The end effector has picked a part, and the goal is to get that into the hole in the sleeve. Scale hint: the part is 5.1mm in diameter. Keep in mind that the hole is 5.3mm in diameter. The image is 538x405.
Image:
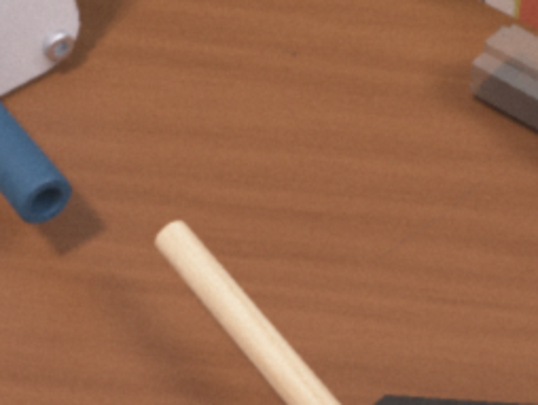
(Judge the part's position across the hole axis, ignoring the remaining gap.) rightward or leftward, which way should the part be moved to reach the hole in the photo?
leftward

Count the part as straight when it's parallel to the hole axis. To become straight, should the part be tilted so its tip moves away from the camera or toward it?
It should be tilted so its tip moves away from the camera.

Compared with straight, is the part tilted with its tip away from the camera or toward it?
It's tilted with its tip toward the camera.
